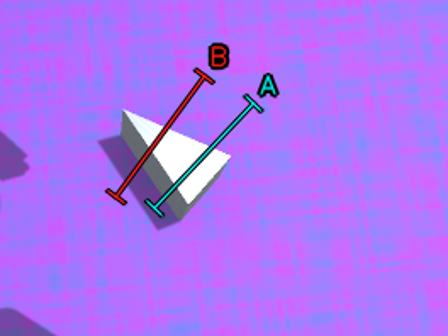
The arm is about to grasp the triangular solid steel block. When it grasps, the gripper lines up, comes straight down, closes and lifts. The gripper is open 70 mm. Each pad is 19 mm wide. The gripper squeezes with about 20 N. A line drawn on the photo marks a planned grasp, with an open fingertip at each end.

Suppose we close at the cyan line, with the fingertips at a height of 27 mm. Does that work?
Yes
